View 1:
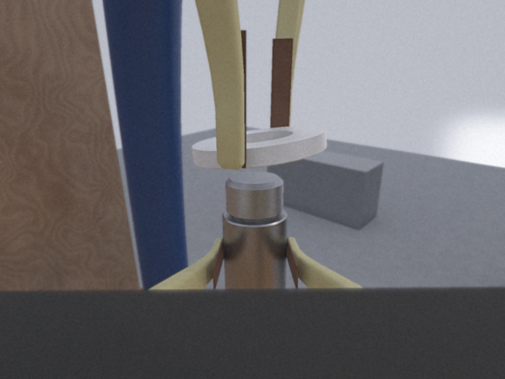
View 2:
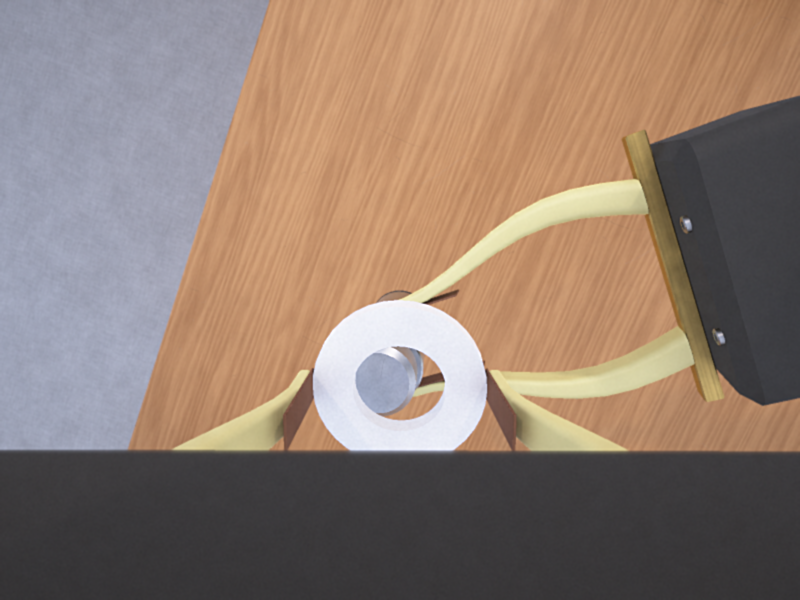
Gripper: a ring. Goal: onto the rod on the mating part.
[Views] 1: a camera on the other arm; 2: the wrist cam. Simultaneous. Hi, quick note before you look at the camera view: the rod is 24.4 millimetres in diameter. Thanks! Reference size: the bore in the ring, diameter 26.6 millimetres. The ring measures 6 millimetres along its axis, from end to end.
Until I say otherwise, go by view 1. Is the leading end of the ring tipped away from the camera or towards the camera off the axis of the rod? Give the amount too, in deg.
0°

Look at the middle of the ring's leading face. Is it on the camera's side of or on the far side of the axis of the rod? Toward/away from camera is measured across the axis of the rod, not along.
Camera's side

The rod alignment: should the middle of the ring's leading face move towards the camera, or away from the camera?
Away

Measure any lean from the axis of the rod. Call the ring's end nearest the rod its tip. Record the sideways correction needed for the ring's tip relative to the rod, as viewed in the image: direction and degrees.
Left, 6°

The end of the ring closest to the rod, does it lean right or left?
It leans right.

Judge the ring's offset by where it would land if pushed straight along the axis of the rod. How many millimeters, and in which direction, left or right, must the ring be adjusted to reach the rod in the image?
2.3 mm, left

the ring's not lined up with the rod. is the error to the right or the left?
to the right
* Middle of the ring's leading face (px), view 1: (259, 152)
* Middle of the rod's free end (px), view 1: (254, 177)
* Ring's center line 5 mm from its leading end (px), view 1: (258, 139)
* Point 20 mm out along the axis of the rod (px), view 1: (253, 128)
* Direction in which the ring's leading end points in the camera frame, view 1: [0.13, 0.95, 0.27]
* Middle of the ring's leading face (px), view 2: (400, 380)
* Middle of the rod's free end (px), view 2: (377, 383)
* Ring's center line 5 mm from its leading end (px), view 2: (399, 388)
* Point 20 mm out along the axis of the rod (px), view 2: (369, 407)
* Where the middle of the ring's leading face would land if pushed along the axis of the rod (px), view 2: (403, 367)
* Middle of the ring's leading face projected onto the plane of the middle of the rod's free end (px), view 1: (260, 183)
